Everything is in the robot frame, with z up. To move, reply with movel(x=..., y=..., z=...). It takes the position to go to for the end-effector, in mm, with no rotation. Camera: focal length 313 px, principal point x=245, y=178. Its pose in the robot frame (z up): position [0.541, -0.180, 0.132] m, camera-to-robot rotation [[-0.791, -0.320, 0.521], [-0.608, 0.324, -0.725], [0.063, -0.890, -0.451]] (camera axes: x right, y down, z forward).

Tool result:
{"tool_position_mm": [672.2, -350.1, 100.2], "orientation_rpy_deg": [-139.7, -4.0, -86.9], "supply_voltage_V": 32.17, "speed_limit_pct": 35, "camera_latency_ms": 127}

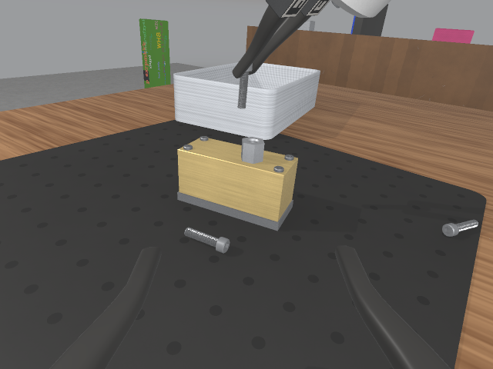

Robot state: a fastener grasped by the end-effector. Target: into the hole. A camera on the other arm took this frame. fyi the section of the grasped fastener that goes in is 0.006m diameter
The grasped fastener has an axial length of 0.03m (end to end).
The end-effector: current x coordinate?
672.2 mm
